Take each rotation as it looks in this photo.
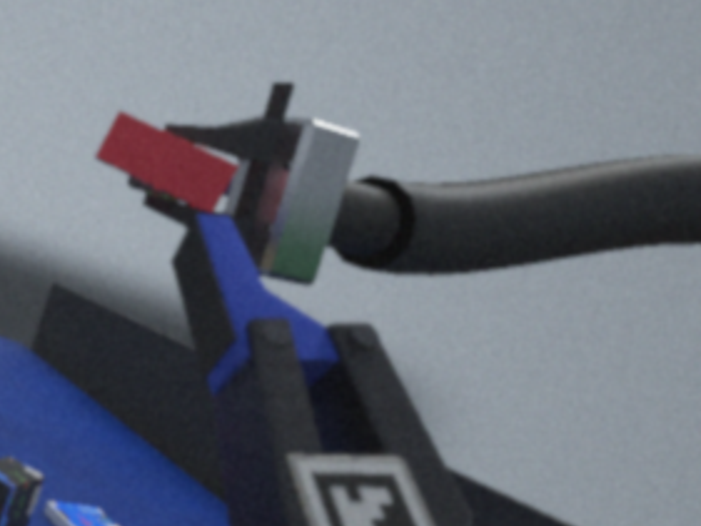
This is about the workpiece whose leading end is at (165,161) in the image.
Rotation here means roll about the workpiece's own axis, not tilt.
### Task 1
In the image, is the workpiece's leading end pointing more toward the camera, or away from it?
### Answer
Toward
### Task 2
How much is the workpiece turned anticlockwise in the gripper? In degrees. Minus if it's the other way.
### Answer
-12
